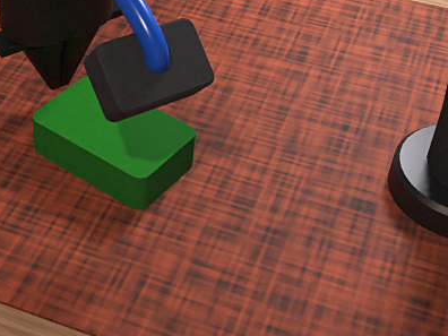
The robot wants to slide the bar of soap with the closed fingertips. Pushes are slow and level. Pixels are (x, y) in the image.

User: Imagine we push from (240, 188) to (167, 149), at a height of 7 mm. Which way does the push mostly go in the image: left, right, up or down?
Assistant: left

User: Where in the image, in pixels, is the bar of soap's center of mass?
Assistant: (113, 140)

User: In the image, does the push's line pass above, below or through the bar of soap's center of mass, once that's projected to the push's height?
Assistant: Above it

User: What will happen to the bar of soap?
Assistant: It slides, and turns counterclockwise by about 10° (seen from above).
